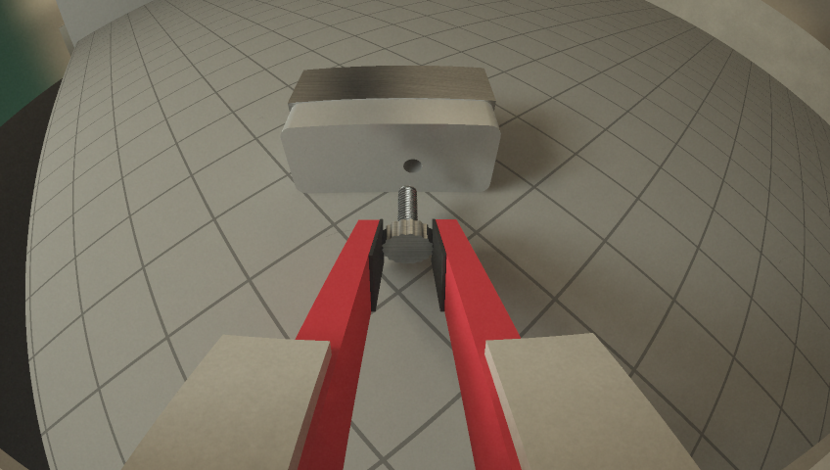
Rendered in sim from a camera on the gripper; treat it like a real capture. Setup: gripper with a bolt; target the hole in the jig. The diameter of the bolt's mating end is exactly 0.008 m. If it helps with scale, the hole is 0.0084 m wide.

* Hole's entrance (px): (412, 166)
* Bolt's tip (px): (407, 191)
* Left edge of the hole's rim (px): (403, 166)
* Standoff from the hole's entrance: 1.65 cm
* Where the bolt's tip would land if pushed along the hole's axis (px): (407, 165)
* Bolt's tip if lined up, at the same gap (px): (413, 192)
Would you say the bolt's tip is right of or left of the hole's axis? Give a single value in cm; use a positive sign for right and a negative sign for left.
-0.23
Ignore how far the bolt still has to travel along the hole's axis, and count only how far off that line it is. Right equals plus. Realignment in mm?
2.3 mm
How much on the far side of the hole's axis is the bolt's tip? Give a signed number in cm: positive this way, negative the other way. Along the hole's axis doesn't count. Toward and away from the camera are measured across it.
-0.07
